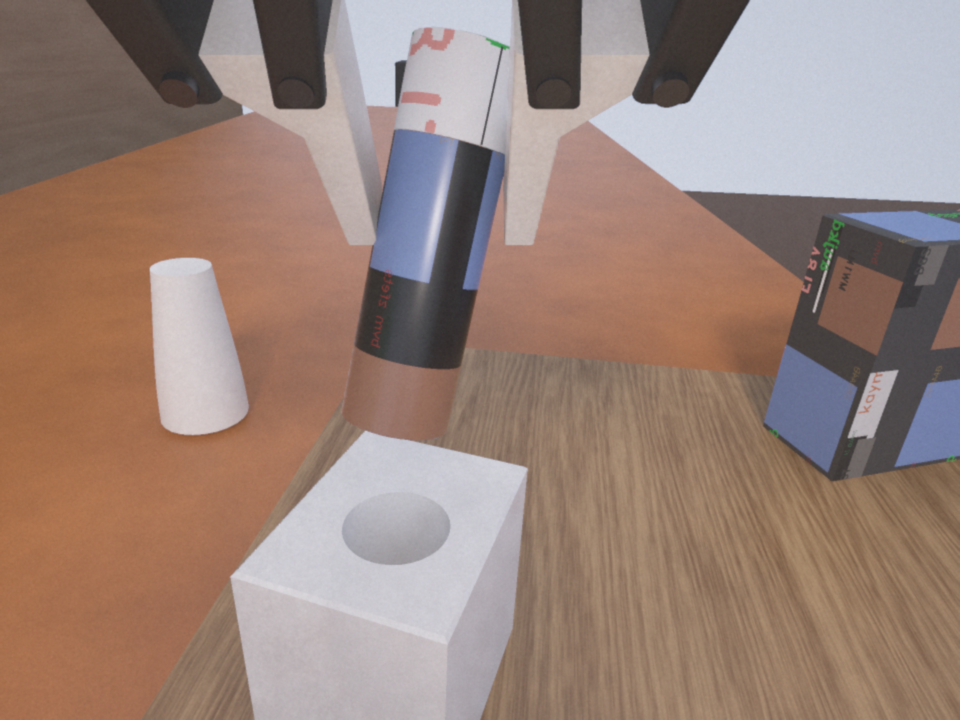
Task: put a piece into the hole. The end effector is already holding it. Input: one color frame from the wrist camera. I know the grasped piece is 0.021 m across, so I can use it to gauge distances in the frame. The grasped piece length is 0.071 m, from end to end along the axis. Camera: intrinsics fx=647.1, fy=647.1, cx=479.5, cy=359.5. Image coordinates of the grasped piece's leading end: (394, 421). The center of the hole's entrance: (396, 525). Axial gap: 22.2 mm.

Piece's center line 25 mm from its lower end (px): (419, 297)
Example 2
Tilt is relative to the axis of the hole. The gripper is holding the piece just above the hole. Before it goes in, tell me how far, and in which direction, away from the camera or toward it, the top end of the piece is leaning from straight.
13 degrees, away from the camera
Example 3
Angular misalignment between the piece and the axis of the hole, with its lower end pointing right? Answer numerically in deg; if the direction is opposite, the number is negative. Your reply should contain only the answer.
-12
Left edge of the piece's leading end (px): (340, 412)
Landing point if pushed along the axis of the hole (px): (395, 510)
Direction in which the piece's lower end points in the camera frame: [-0.22, 0.96, 0.20]
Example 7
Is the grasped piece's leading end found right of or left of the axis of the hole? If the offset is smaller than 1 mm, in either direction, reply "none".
none
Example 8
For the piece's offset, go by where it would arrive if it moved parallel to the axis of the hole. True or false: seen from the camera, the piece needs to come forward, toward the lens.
True
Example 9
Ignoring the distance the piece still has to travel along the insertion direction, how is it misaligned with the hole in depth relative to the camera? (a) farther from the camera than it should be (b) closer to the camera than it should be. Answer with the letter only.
a
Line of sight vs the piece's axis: 72°
